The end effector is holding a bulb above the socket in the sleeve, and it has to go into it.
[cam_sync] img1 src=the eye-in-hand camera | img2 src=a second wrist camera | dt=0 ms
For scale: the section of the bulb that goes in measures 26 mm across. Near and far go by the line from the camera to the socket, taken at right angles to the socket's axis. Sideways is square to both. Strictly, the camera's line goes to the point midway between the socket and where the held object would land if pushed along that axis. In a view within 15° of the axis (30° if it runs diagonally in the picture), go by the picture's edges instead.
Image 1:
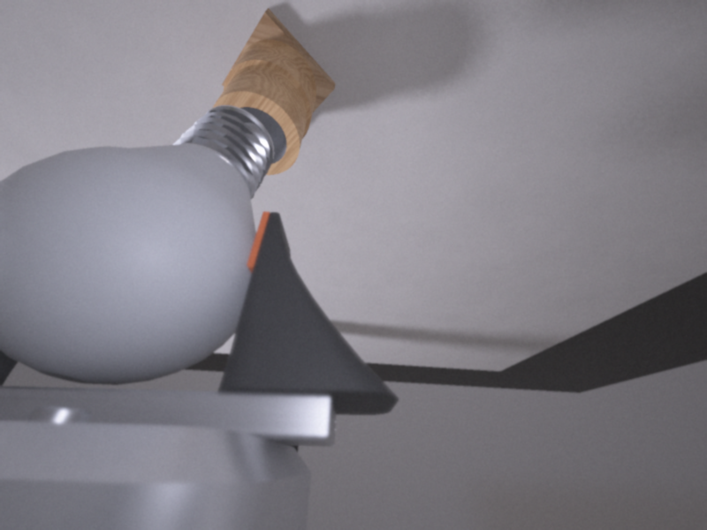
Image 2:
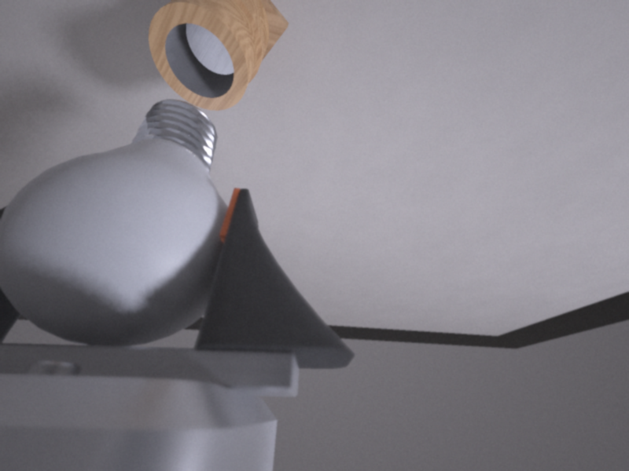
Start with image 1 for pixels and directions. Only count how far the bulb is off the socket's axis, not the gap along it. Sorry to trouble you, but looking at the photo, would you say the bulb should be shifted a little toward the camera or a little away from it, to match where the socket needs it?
away
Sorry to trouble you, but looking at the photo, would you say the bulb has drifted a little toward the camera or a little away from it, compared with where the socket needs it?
toward
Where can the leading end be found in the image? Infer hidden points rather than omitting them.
(240,141)
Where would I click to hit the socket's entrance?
(256,138)
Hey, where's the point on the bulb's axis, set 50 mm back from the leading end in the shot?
(163,243)
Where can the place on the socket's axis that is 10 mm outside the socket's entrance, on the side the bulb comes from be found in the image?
(250,151)
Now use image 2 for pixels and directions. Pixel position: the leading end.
(184,128)
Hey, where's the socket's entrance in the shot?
(200,64)
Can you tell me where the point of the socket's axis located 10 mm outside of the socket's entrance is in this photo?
(193,74)
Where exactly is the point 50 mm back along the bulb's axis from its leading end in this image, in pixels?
(149,227)
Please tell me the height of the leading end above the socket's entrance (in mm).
26 mm
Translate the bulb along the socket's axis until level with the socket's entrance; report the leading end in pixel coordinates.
(202,98)
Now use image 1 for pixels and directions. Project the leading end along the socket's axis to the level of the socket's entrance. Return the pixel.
(257,106)
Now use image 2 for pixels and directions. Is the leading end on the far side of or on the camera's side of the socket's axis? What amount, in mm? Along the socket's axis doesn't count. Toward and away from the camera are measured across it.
Far side, 13 mm
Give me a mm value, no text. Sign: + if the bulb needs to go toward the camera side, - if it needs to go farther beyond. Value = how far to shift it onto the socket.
13
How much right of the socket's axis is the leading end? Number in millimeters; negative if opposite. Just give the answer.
+7
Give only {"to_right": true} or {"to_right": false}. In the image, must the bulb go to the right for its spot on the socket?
{"to_right": false}
